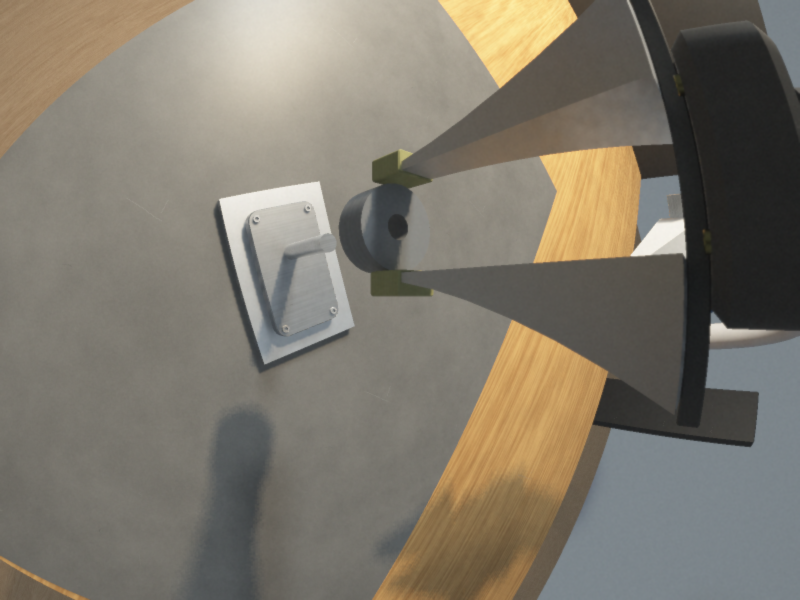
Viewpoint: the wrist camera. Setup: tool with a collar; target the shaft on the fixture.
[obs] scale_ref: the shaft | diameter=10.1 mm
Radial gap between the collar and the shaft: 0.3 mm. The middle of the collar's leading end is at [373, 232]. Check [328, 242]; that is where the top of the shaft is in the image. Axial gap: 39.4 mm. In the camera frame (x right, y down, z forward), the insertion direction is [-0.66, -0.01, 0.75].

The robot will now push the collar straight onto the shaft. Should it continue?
Yes. It's lined up and straight, so push it straight on.
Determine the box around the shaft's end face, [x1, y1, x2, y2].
[320, 233, 336, 252]
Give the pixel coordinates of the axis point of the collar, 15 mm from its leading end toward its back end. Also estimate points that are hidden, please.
[396, 227]
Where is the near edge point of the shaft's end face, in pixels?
[320, 244]
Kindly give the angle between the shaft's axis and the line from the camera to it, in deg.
30.7°
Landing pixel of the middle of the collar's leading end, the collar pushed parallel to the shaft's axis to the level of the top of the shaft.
[328, 242]
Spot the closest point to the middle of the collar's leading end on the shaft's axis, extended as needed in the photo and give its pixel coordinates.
[373, 232]
